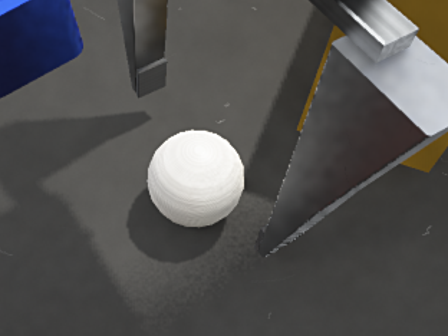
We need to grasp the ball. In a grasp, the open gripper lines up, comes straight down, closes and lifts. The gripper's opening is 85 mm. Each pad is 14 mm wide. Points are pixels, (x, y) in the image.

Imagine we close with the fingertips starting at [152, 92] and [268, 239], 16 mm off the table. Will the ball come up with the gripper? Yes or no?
Yes
